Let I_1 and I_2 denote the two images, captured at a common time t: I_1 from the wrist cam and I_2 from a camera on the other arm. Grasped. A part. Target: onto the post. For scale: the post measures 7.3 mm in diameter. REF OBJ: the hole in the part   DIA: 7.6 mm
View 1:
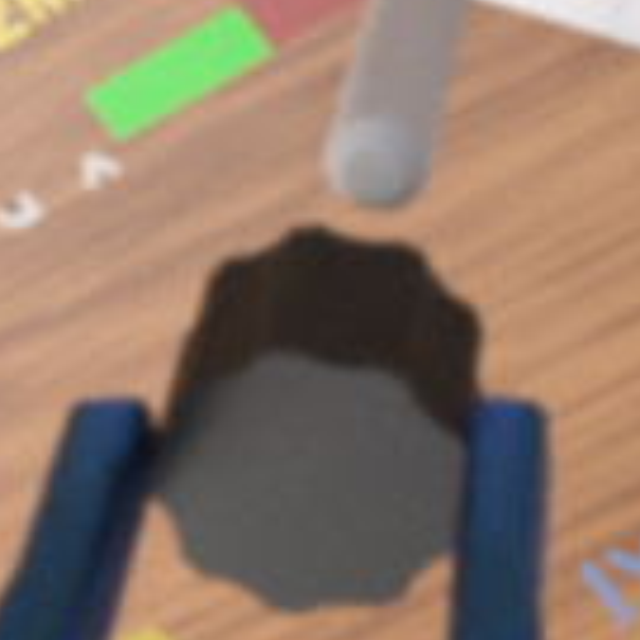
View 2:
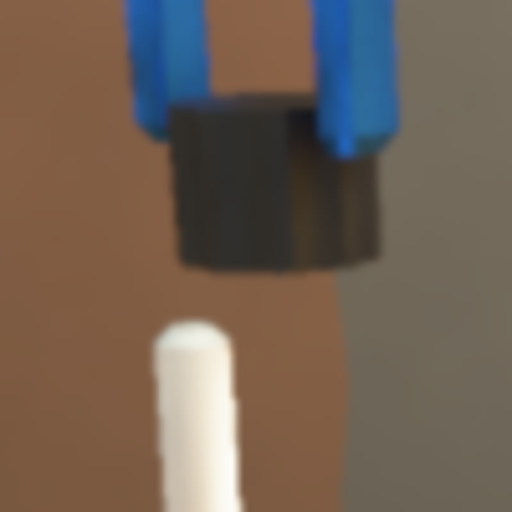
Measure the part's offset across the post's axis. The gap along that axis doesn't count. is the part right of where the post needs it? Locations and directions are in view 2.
yes
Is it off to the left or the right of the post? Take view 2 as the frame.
right
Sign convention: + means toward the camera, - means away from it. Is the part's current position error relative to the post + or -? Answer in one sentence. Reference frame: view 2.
The error is -.
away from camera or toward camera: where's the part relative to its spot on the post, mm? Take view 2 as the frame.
away from camera, 5.8 mm
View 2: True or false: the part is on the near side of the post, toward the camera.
False
